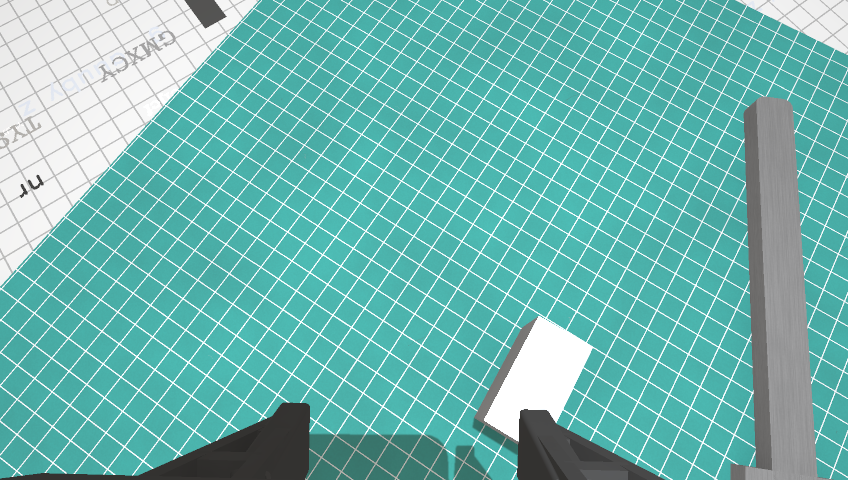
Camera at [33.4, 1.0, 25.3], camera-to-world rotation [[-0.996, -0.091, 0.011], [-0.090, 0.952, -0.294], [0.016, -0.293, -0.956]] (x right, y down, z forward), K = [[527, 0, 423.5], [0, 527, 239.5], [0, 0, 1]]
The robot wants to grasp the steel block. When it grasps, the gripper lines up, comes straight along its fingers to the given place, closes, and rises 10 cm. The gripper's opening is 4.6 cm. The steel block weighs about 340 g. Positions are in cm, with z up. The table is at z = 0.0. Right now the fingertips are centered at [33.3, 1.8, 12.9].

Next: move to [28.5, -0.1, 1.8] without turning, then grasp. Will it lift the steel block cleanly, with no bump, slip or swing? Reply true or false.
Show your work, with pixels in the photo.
Open fingertips: [476, 382] and [582, 385]
Their height above the table: 1.8 cm
Way in: clear.
The fingers overlap it by 2.2 cm from their tips.
Width at the pads: 3.8 cm
Once gripped, the pads press on it head-on.
Weight: about 340 g
Center of mass: [530, 384]
The pads can hold that.
Answer: true
